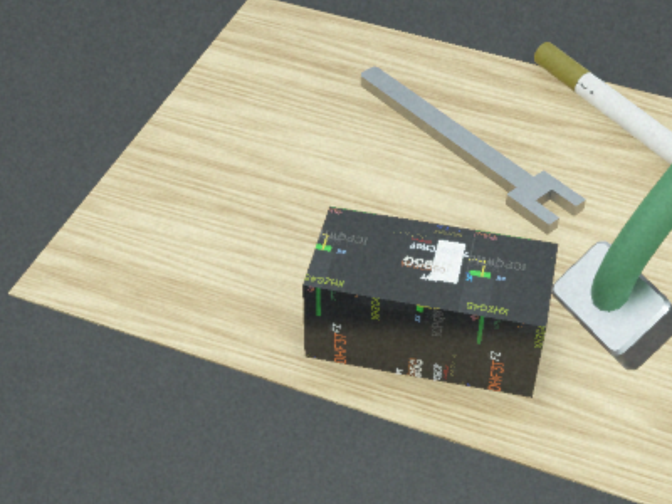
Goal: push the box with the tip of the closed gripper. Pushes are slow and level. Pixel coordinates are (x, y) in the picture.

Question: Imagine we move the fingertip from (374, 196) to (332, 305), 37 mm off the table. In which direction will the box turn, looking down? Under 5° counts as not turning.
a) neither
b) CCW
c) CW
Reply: b
